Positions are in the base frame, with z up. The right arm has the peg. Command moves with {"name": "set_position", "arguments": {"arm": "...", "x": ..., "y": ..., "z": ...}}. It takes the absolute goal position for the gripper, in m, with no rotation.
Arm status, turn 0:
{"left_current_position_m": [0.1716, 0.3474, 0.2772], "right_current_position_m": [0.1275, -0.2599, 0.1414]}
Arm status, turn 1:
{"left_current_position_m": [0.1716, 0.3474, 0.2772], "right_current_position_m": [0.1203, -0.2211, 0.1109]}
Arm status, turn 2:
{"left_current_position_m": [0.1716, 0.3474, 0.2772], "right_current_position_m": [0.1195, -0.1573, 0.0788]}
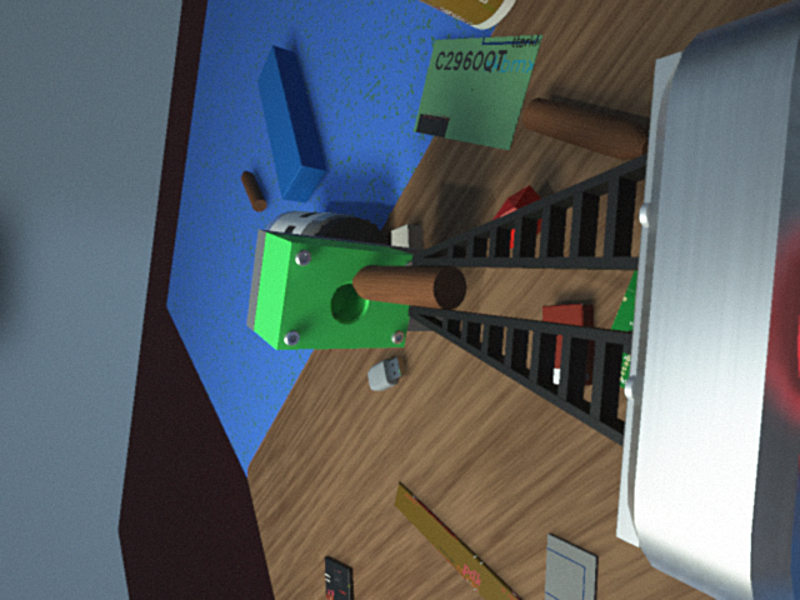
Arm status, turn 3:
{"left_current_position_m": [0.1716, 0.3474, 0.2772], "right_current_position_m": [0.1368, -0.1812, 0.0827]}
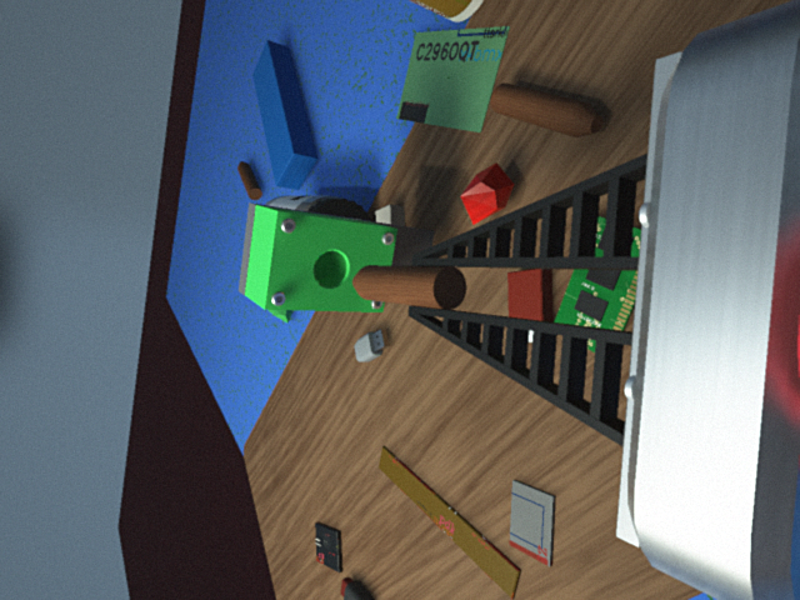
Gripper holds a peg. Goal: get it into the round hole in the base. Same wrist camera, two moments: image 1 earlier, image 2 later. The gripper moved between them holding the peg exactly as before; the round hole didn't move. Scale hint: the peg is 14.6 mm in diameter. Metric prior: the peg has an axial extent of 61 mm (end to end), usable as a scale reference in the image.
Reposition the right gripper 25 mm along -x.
{"name": "set_position", "arguments": {"arm": "right", "x": 0.1118, "y": -0.1812, "z": 0.0827}}
